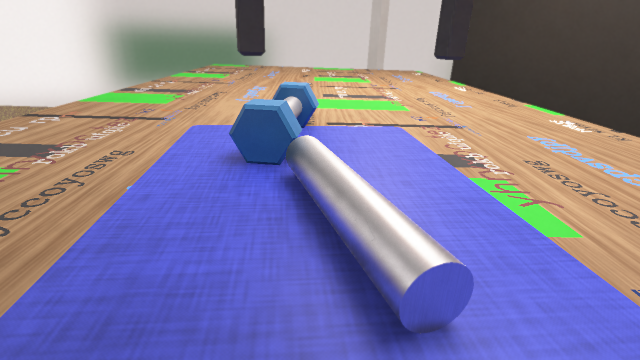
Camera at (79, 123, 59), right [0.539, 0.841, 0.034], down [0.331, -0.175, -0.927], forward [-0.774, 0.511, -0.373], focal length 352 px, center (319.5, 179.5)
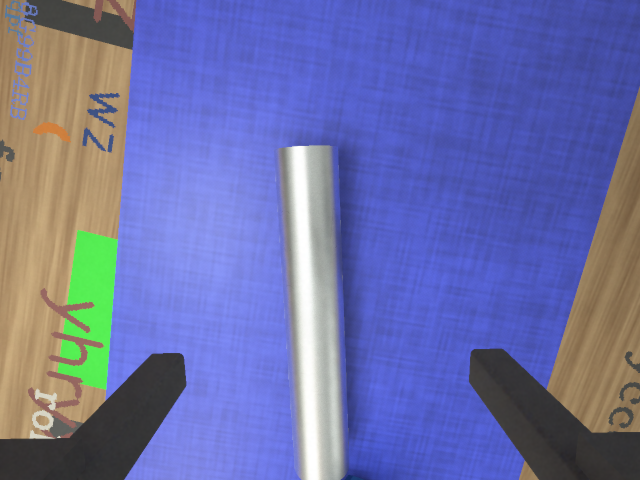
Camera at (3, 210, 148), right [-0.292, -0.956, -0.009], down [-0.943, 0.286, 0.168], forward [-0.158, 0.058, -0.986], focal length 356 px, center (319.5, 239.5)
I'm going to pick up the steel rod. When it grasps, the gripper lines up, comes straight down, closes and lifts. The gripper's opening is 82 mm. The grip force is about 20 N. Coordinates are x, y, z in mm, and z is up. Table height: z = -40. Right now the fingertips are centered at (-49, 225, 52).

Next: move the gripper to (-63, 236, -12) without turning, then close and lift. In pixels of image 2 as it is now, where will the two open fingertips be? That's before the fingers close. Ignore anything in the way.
(225, 330) and (397, 328)

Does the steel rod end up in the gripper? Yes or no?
No
